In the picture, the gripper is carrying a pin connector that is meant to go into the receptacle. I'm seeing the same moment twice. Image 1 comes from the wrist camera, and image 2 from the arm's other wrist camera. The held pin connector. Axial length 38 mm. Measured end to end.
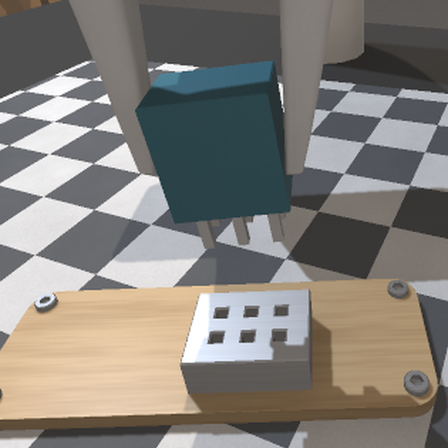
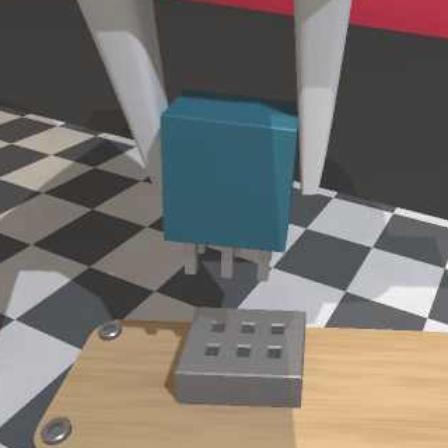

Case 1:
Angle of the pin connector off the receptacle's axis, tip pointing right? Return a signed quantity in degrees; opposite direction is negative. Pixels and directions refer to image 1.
4
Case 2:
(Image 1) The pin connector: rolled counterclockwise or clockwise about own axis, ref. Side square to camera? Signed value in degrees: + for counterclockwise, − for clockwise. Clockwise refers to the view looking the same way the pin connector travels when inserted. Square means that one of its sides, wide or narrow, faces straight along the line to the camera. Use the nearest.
-16
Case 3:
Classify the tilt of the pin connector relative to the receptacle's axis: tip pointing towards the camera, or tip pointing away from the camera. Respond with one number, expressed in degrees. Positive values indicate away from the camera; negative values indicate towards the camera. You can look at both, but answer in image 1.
1
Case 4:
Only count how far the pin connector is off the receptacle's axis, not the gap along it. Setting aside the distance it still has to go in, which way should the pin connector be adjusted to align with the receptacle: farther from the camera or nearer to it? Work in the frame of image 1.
Nearer
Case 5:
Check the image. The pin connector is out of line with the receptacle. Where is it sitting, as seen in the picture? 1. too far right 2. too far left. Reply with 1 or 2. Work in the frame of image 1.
1
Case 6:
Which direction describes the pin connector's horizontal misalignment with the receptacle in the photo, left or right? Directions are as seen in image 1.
Right
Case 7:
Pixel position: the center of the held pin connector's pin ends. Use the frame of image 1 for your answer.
[246, 230]
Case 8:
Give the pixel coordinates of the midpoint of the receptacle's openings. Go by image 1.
[249, 323]
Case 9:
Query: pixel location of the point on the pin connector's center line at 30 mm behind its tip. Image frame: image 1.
[218, 118]
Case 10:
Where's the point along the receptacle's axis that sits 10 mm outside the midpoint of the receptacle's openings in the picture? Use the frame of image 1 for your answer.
[244, 295]
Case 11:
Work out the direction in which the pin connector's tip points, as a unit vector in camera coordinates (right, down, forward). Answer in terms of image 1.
[0.12, 0.84, 0.52]
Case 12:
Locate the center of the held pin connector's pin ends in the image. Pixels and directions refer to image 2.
[230, 263]
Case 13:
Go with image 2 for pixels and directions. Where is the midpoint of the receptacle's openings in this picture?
[245, 338]
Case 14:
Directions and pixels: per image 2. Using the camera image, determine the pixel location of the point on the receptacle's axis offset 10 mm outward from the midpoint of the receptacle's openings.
[244, 310]
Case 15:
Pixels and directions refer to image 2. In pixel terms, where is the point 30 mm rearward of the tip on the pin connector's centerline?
[235, 145]
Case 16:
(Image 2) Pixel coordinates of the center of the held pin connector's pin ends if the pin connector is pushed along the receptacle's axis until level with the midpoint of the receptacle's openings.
[234, 349]
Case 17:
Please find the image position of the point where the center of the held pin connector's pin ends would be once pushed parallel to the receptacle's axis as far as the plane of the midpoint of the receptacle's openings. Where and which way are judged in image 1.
[259, 312]
